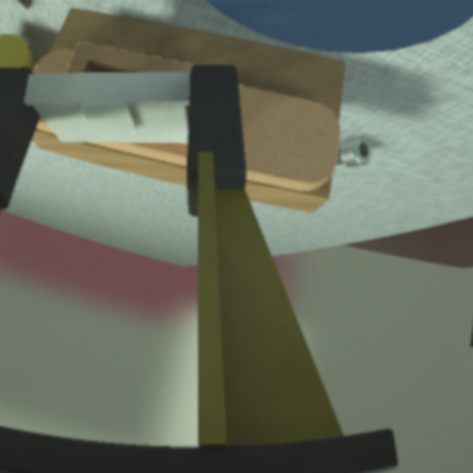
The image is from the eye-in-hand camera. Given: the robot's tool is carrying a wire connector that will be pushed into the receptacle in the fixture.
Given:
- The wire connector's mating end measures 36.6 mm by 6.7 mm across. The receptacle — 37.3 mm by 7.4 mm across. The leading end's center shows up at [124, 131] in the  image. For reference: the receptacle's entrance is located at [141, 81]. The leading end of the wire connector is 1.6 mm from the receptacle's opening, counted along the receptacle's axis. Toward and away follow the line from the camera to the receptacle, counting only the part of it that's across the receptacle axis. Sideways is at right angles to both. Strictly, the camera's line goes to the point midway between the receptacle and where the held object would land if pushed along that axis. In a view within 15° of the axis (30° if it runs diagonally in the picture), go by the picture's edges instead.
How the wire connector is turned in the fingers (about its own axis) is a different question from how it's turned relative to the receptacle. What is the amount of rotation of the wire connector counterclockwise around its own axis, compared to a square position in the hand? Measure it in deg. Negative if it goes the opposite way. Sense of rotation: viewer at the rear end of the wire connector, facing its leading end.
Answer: 0

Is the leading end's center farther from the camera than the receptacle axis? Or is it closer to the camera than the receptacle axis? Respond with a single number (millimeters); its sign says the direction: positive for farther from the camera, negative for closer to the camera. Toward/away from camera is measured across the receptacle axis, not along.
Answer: -13.8

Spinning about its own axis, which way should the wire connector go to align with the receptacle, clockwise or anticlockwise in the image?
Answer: It should go clockwise.

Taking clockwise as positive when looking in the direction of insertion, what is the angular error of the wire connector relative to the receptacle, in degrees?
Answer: -13°
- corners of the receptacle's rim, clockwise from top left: [88, 59], [206, 83], [200, 105], [80, 79]
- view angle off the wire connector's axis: 25 degrees
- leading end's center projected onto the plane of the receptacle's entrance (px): [125, 133]
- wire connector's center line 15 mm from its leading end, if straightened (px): [114, 108]
